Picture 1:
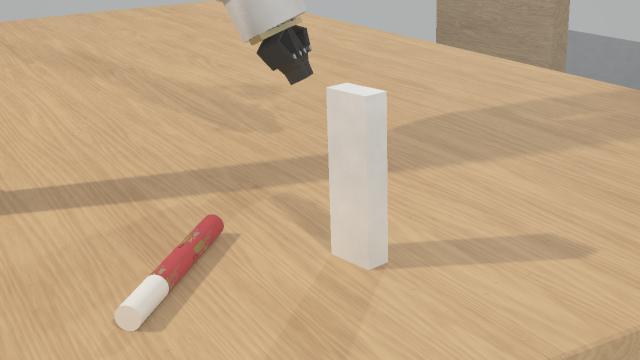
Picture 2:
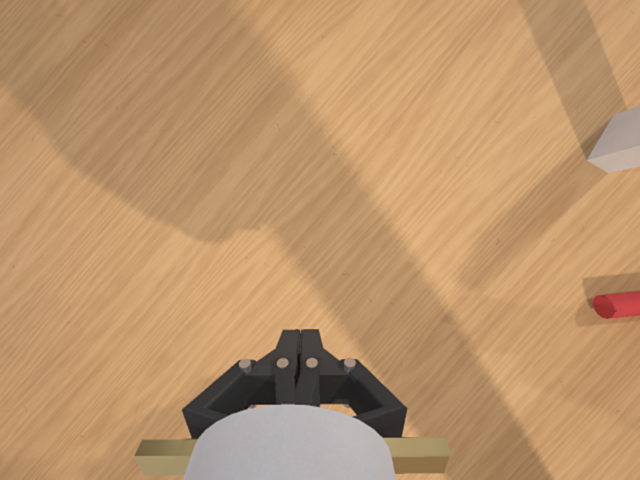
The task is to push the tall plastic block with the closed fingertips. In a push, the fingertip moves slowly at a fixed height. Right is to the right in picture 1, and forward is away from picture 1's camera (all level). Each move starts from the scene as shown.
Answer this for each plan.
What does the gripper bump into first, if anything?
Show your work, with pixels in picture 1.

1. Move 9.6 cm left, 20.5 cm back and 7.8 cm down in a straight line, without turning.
Path of the gripper's tip: [302, 79] to [165, 255]
Height above the table: 6.9 cm to -0.9 cm
After 20.0 cm, a finger hits the table at [178, 228].
Answer: The table

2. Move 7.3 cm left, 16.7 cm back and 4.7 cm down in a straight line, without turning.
Path of the gripper's tip: [302, 79] to [201, 194]
Height above the table: 6.9 cm to 2.3 cm
Nothing is in the way.
Answer: Nothing

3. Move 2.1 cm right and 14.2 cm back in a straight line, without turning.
Path of the gripper's tip: [302, 79] to [326, 120]
Height above the table: 6.9 cm to 6.9 cm
Nothing is in the way.
Answer: Nothing

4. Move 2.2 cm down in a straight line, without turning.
Path of the gripper's tip: [302, 79] to [303, 103]
Height above the table: 6.9 cm to 4.7 cm
Nothing is in the way.
Answer: Nothing
